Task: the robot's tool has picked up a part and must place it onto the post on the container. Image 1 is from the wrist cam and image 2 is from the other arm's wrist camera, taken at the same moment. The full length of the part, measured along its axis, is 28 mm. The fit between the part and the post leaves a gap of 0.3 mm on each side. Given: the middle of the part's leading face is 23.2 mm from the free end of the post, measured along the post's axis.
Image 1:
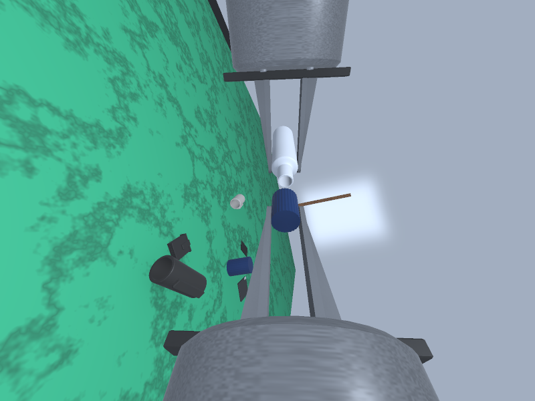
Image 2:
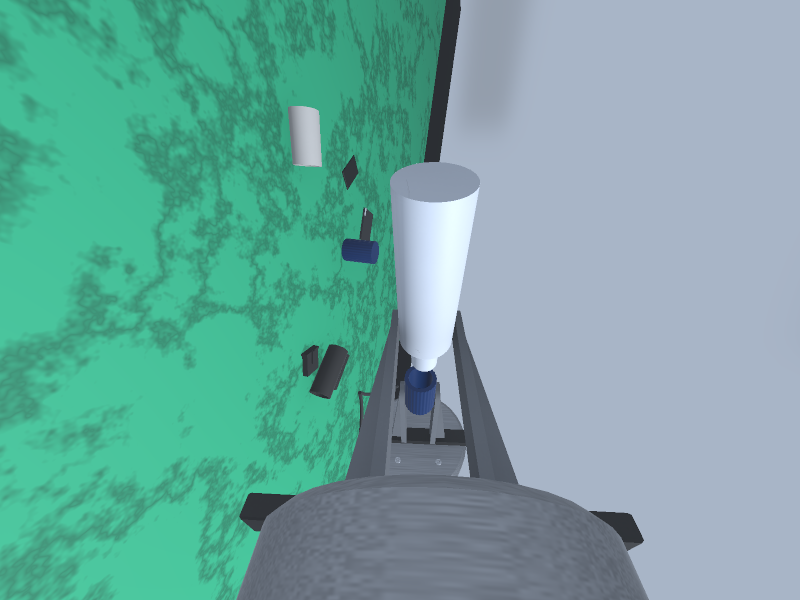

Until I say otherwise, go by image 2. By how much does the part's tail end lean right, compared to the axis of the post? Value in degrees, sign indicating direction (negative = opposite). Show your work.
Leading end at (420, 377)
20 mm back along its center line: (419, 394)
If it were straight, that would be at (420, 391)
The difference has a component of 0.1 px left
At about 1.47 px/mm, that's 0.1 / 1.47 = 0.1 mm
Its tail end leans asin(0.1 / 20) = 0° that way
So: 0
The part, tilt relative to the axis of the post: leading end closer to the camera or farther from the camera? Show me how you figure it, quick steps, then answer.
Leading end at (420, 377)
20 mm back along its center line: (419, 394)
If it were straight, that would be at (420, 391)
The difference has a component of 3.1 px closer to the camera
At about 1.4 px/mm, that's 3.1 / 1.4 = 2.2 mm
Its tail end leans asin(2.2 / 20) = 6° that way, so its leading end points farther from the camera
So: Farther
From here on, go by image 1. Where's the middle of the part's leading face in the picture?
(284, 198)
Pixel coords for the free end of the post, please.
(285, 181)
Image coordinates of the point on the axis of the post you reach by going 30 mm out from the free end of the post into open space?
(286, 203)
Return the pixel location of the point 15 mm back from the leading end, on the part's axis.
(285, 210)
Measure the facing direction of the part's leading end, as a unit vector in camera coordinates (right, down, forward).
[0.05, -0.57, 0.82]
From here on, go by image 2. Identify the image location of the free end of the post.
(424, 360)
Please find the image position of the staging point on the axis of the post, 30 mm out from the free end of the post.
(422, 384)
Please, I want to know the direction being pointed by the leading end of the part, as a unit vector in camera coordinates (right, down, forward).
[-0.02, -0.75, -0.66]
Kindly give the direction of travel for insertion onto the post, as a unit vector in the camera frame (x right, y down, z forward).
[-0.03, -0.68, -0.74]
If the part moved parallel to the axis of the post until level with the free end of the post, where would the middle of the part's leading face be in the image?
(421, 358)
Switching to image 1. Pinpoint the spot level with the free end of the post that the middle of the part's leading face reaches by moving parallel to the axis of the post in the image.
(283, 182)
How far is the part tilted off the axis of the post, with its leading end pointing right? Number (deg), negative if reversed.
0
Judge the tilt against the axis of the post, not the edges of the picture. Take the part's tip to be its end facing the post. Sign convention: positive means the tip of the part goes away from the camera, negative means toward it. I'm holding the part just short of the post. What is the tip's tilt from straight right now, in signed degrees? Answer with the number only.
6
